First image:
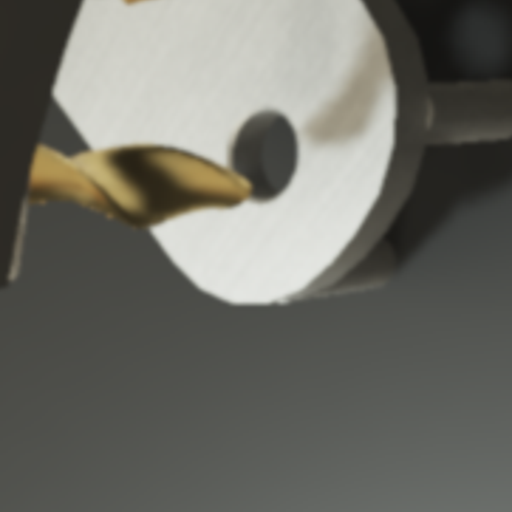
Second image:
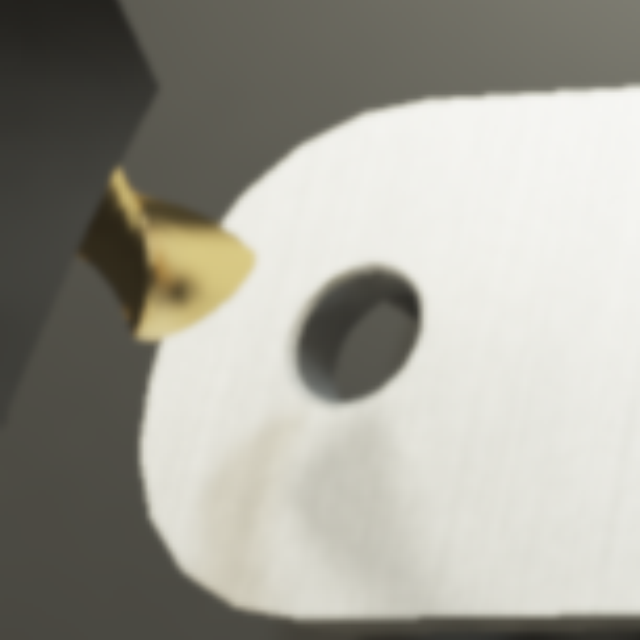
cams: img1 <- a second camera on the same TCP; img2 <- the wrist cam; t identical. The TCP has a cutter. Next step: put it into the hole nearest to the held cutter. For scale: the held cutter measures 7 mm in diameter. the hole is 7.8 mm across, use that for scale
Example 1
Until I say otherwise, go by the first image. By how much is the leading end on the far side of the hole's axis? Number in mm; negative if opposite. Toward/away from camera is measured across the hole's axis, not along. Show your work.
The first image: leading end at (223, 191), hole at (261, 155)
The second image: leading end at (199, 293), hole at (354, 334)
Let g be the gap along the axis, d the offset away from the first image's camera, and s the offset downward in the first image
s ≈ 2.8 mm
In the first image it looks 3.2 mm out along the axis: 0.65 g + 0.76 d - 0.01 s = 3.2
In the second image it looks 8.0 mm out along the axis: 0.61 g - 0.25 d + 0.75 s = 8.0
Solving: g = 8.5 mm, d = -3.0 mm
Answer: -3.0
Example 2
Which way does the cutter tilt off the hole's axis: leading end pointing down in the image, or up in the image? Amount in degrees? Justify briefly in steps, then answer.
Leading end at (223, 191)
10 mm back along its center line: (133, 185)
If it were straight, that would be at (140, 199)
The difference has a component of 14.2 px up in the image
At about 12.45 px/mm, that's 14.2 / 12.45 = 1.1 mm
Its tail end leans asin(1.1 / 10) = 6° that way, so its leading end points down in the image
Answer: 6° down
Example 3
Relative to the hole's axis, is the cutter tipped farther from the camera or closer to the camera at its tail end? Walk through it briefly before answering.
If it were straight, the cutter would be seen about 42° from end-on
It's seen about 48° from end-on
Its tail end leans 48 - 42 = 6° farther from the camera, so its leading end points closer to the camera
Answer: Farther
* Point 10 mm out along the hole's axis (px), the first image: (184, 161)
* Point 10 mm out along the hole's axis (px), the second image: (251, 277)
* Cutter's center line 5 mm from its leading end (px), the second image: (153, 264)
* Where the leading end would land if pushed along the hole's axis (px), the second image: (289, 340)
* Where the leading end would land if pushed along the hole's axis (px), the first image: (287, 185)
